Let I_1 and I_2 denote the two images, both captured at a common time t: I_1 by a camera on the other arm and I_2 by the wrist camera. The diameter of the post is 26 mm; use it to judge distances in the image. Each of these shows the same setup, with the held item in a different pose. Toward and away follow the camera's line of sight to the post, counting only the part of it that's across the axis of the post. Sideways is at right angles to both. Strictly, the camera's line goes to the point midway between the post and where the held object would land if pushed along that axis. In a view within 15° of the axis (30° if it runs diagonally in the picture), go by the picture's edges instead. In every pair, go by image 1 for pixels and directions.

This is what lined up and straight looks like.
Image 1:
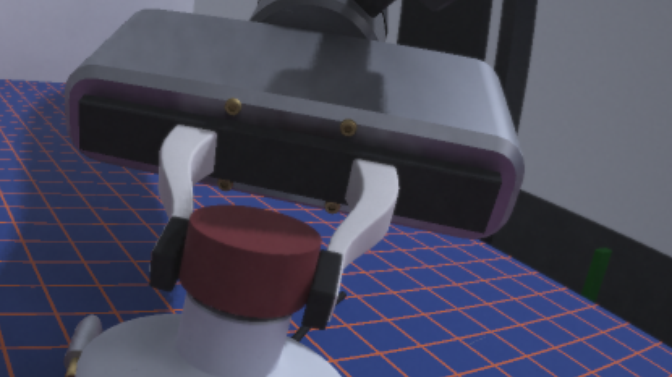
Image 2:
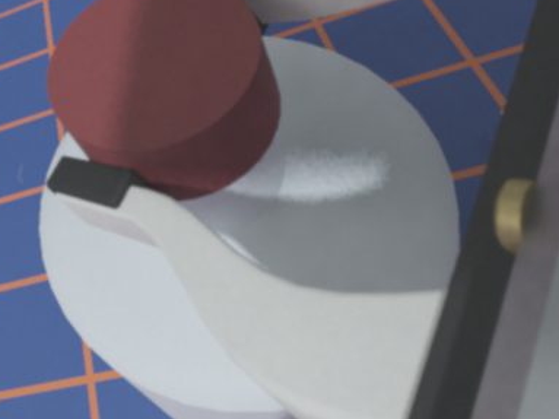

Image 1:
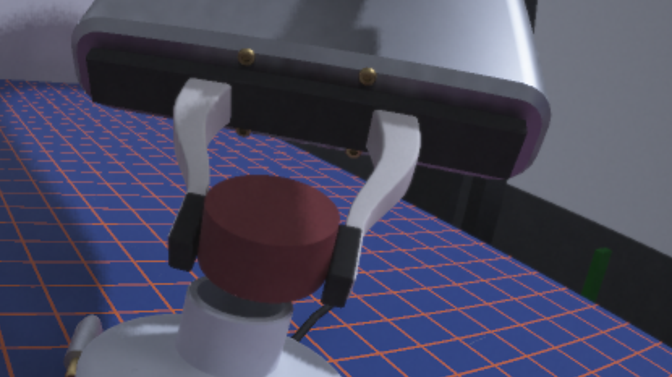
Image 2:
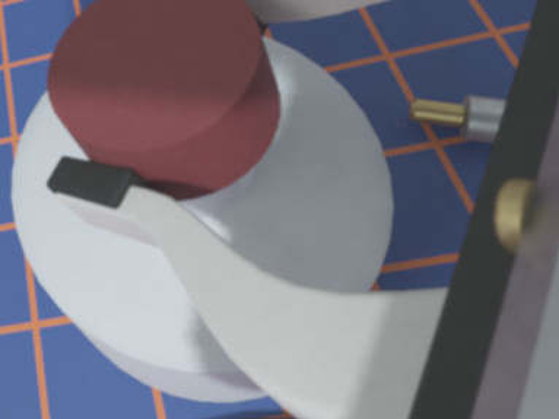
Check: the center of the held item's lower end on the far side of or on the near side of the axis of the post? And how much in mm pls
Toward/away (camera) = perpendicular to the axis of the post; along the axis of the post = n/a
Far side, 2.1 mm
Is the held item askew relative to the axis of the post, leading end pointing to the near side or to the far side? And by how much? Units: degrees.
Far side, 13°
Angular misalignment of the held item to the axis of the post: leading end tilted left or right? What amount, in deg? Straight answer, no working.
Right, 1°

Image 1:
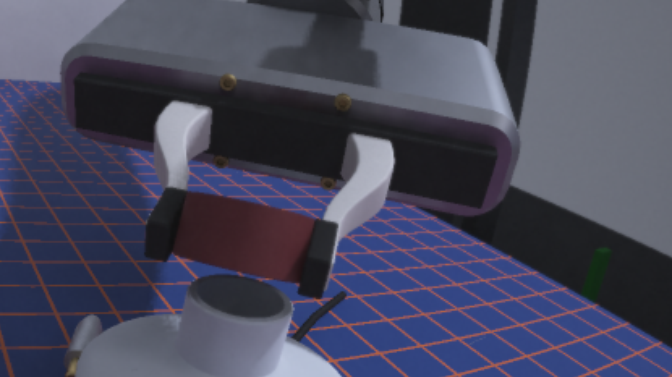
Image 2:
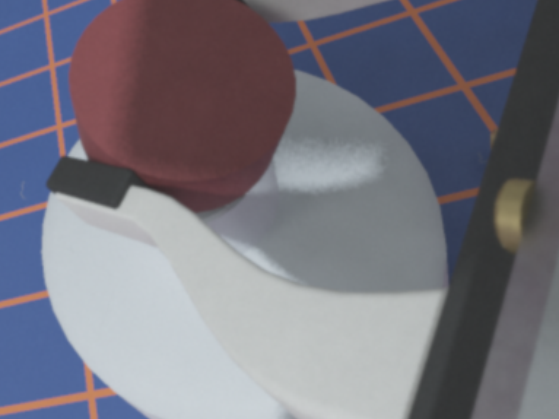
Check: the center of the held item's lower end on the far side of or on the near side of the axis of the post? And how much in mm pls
Far side, 0.4 mm
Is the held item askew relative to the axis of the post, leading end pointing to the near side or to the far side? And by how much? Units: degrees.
Near side, 20°
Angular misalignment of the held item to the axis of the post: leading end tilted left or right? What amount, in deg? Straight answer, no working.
Left, 2°

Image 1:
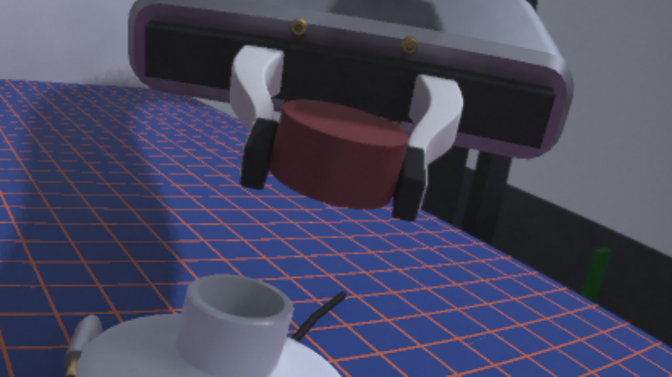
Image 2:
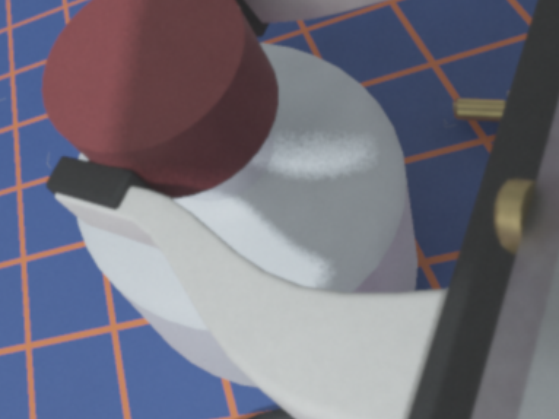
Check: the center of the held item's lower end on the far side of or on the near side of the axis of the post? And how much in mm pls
Far side, 11.9 mm
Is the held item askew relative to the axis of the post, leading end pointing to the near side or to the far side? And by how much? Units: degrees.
Far side, 5°
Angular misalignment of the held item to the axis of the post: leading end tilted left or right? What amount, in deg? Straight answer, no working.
Left, 4°
